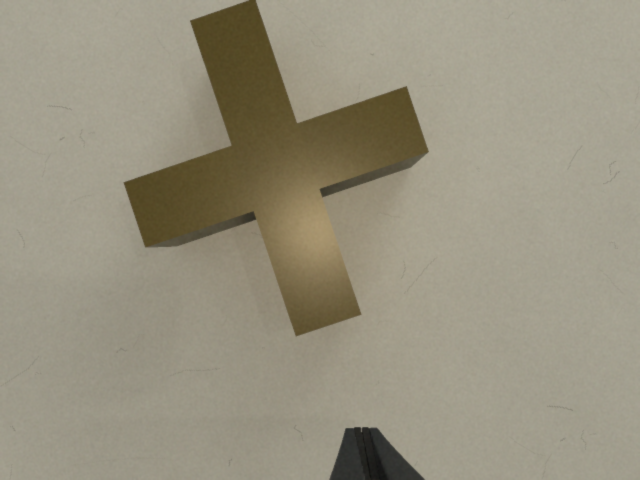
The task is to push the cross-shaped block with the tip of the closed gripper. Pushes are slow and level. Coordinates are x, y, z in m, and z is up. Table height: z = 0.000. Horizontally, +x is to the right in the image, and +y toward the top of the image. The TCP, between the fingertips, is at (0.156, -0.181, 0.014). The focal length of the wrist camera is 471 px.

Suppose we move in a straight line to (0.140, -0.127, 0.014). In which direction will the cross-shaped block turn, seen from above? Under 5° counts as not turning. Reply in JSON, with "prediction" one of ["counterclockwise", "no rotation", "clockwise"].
{"prediction": "no rotation"}

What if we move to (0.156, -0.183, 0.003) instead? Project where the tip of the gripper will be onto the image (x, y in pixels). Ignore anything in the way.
(359, 433)
